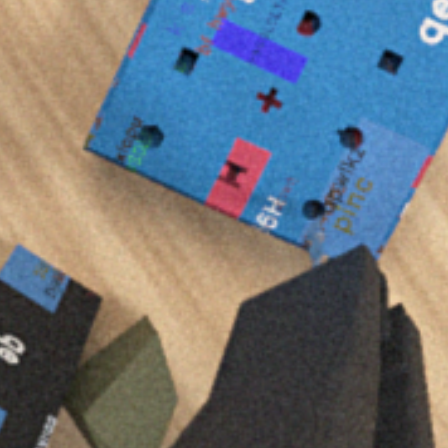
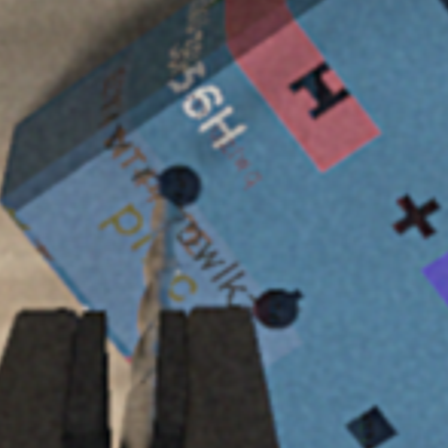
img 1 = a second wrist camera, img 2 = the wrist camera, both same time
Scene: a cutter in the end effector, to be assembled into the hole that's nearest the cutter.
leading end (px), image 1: (316, 224)
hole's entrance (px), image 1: (313, 210)
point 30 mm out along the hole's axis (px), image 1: (316, 278)
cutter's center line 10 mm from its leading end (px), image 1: (318, 247)
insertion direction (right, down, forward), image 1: [-0.01, -0.14, 0.99]
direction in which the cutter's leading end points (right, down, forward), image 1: [-0.04, -0.17, 0.98]
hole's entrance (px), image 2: (179, 186)
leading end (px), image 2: (170, 211)
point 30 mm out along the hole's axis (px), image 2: (173, 351)
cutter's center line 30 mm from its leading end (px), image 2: (148, 388)
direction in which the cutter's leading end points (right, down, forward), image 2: [0.08, -0.24, 0.97]
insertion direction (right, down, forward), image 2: [0.05, -0.23, 0.97]
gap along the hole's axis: 5.3 mm
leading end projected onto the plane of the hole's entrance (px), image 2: (171, 186)
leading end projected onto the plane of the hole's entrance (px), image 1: (315, 214)
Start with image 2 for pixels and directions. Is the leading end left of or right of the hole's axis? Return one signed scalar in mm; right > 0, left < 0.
-0.7
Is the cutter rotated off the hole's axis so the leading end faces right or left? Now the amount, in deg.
right, 2°
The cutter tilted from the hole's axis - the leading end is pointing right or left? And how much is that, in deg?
right, 2°
